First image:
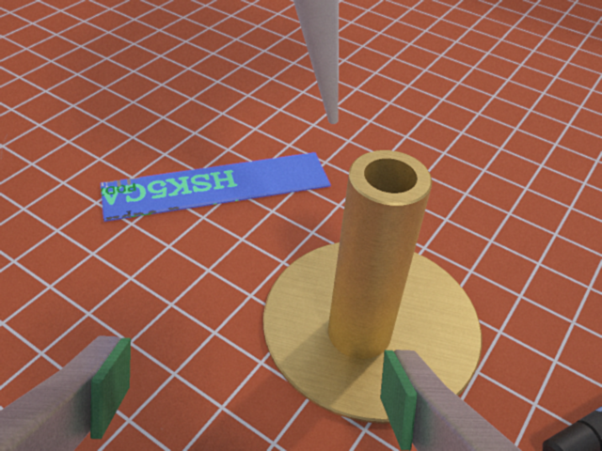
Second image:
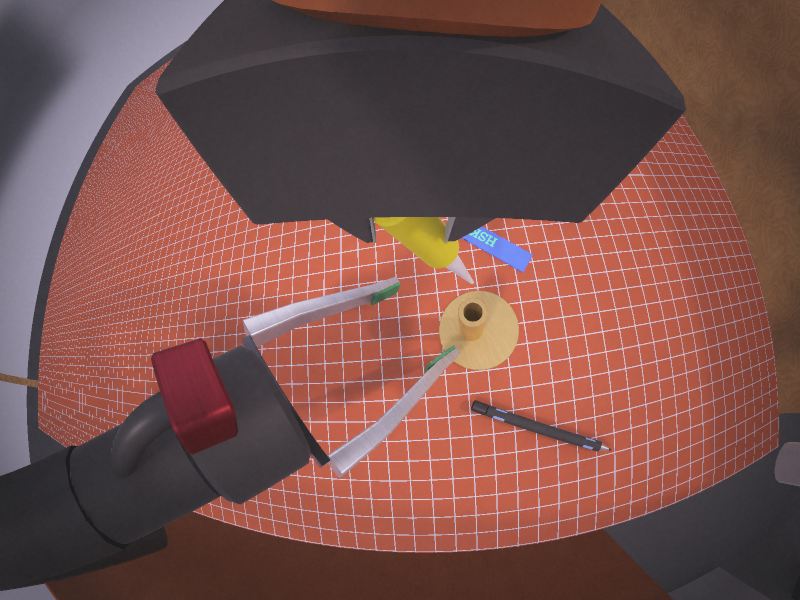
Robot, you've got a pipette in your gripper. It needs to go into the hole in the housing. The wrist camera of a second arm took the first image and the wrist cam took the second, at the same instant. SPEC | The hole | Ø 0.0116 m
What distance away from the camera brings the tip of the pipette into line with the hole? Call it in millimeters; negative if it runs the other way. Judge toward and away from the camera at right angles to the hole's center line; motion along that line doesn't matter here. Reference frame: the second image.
-16.4
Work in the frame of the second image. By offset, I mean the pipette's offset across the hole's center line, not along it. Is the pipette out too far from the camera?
Yes
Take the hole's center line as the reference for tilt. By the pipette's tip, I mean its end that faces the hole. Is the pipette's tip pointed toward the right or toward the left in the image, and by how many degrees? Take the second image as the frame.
Toward the right, 16.8°
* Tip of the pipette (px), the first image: (333, 120)
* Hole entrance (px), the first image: (390, 175)
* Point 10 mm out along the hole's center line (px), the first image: (398, 138)
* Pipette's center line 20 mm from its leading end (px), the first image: (323, 52)
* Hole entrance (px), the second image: (472, 312)
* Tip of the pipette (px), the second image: (472, 282)
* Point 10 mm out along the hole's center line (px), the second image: (473, 308)
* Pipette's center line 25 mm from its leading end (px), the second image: (458, 268)
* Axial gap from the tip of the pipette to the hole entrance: 6.2 mm
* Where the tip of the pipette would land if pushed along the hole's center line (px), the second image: (471, 285)
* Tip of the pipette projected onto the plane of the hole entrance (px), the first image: (331, 142)
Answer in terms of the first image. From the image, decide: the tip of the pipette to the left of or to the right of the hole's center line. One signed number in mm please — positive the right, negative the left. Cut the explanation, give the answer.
-14.1
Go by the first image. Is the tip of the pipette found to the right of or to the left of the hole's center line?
Left
